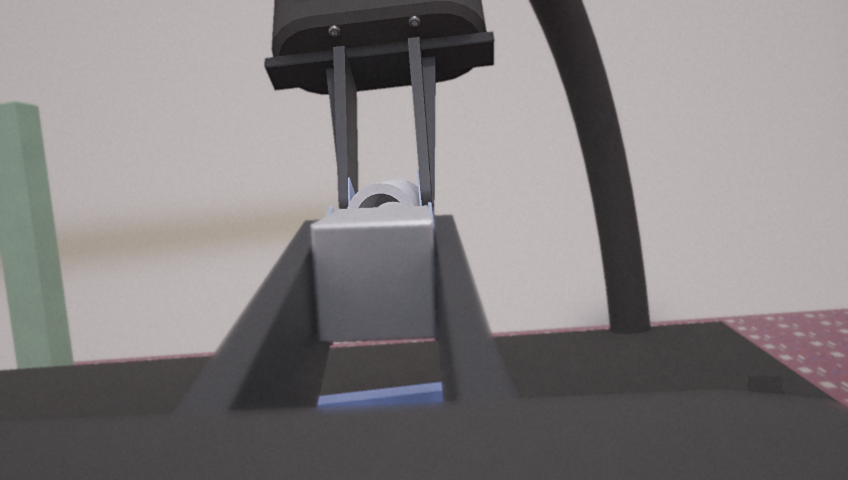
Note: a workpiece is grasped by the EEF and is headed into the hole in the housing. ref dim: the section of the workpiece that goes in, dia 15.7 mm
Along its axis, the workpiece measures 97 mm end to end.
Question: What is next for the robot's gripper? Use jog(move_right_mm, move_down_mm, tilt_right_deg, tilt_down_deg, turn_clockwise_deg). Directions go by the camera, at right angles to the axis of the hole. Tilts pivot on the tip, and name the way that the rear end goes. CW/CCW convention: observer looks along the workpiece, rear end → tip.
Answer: jog(-7.6, -0.2, -6, 0, 0)
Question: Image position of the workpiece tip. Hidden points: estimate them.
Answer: [393, 226]
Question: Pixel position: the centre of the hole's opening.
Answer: [381, 218]
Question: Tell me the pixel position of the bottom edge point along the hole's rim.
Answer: [381, 243]
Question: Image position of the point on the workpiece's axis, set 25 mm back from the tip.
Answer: [390, 235]
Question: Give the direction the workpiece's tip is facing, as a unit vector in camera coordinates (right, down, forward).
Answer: [-0.02, -0.12, 0.99]
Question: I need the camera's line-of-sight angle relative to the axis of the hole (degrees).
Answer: 10
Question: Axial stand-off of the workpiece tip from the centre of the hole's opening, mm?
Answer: Hard to tell when looking along the axis: about 21 to 44 mm. A look from the side would settle it.
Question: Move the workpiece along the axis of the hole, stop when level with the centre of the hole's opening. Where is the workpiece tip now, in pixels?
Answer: [402, 219]
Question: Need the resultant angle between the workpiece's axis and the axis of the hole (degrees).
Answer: 6
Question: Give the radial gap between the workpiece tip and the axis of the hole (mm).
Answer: 8
